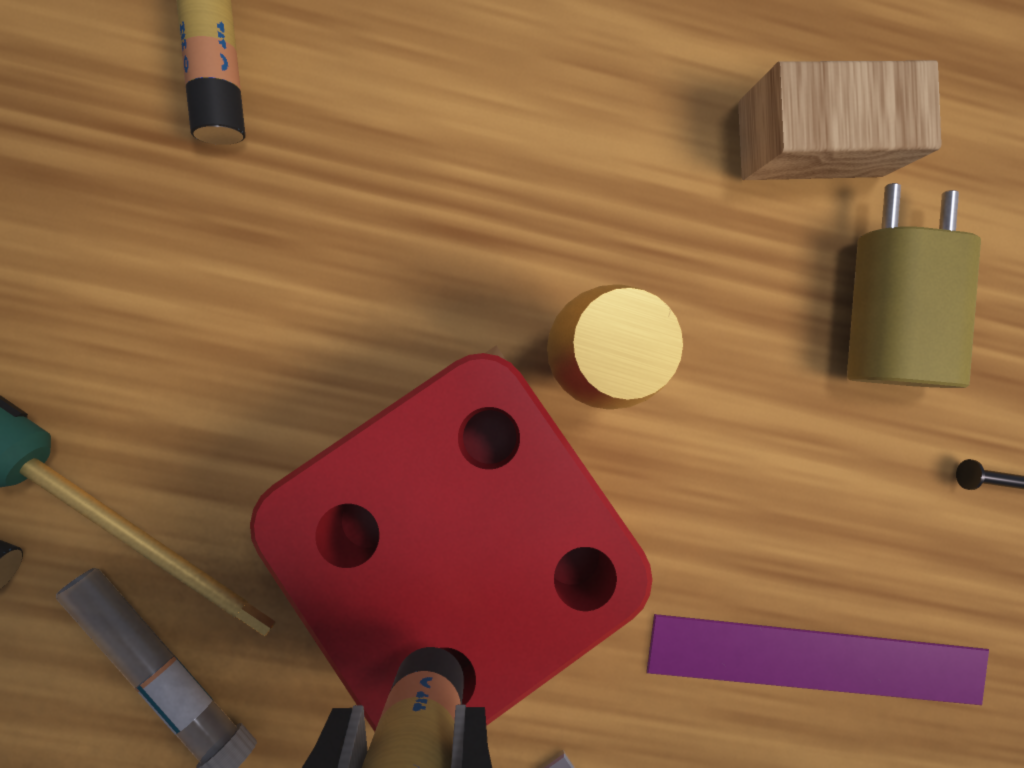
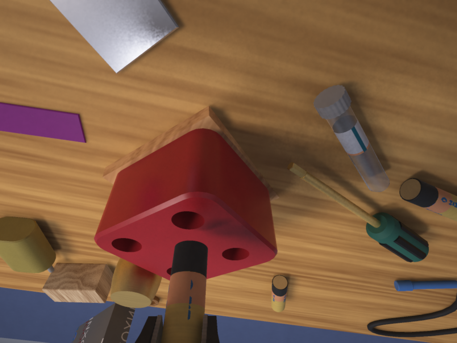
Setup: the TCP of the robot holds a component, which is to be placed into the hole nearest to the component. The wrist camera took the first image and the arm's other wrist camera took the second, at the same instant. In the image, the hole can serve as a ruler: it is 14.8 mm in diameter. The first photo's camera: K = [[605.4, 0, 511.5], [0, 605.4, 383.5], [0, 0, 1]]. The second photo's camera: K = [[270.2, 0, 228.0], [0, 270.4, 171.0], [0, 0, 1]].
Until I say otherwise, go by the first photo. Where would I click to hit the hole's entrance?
[443, 680]

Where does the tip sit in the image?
[430, 681]

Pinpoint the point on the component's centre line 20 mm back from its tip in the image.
[419, 727]

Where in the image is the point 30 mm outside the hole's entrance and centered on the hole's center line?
[429, 749]

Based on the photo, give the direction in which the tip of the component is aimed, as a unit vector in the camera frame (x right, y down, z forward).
[-0.04, 0.07, 1.00]

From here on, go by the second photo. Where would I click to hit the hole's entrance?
[188, 220]

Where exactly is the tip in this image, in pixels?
[191, 248]

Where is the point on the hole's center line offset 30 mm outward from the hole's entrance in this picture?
[180, 289]

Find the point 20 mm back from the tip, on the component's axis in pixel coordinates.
[186, 296]

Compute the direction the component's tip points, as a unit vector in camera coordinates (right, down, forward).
[0.00, -0.73, 0.68]

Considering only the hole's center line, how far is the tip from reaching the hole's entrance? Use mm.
11.0 mm

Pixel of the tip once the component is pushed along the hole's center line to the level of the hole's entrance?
[193, 225]

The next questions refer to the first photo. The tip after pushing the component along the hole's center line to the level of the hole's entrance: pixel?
[435, 661]

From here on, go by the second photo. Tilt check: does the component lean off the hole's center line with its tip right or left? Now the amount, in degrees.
1° right

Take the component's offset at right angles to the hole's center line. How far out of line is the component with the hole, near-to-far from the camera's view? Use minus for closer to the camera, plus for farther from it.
+4.0 mm

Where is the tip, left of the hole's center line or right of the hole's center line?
Right

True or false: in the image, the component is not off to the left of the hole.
True

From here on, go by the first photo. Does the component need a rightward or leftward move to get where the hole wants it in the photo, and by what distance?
Rightward, 2.9 mm

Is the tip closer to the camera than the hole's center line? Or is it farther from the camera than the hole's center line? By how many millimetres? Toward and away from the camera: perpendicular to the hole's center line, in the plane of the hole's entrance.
3.8 mm closer

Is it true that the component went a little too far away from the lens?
No
